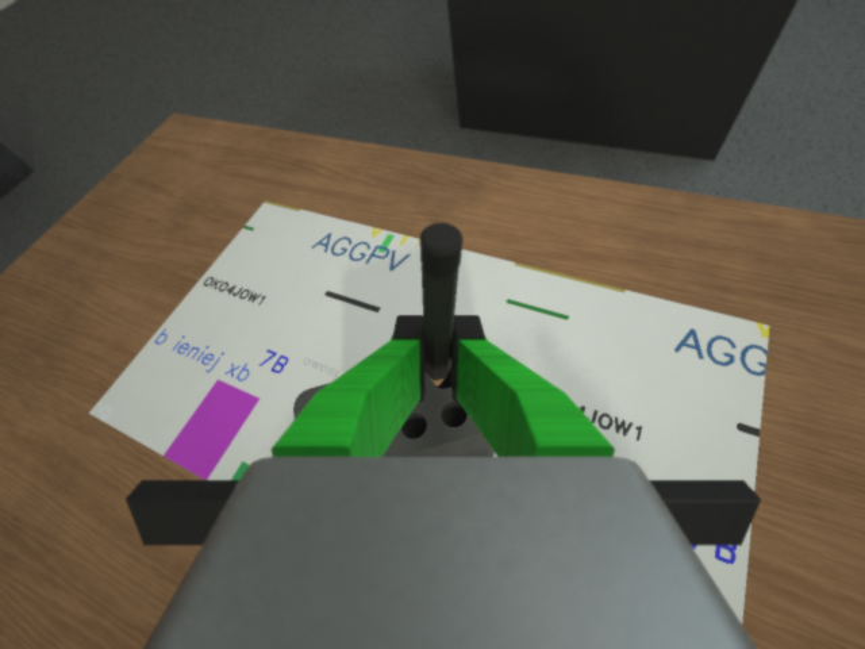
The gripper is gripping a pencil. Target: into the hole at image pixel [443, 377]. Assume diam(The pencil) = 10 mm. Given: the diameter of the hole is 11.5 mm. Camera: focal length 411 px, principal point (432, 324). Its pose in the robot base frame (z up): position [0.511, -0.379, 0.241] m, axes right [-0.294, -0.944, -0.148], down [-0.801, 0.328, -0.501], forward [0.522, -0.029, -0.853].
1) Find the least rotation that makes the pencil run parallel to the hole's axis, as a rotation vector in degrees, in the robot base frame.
[-8, 4, 0]

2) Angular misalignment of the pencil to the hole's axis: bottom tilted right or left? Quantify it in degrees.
8 deg left

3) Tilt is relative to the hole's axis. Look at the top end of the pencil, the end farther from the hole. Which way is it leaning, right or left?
Right

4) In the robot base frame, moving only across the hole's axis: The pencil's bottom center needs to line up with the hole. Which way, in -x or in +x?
+x

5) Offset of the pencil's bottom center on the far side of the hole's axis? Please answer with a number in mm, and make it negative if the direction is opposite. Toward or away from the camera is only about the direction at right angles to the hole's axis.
-5

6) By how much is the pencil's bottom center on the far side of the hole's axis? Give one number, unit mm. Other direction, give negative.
-5

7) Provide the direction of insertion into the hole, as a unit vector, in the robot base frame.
[0.00, 0.00, -1.00]

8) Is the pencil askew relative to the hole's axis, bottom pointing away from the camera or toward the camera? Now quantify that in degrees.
4 deg away

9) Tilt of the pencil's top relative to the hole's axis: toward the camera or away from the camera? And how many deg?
4 deg toward

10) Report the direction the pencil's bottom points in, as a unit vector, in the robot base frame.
[0.08, 0.13, -0.99]
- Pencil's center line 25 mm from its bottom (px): (437, 364)
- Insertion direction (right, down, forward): [0.15, 0.50, 0.85]
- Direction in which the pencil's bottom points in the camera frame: [0.00, 0.48, 0.88]
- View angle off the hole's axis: 24 deg
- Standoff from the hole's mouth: 5 mm
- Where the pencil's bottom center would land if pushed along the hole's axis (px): (438, 390)
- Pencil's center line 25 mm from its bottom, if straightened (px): (428, 362)
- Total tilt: 9 deg
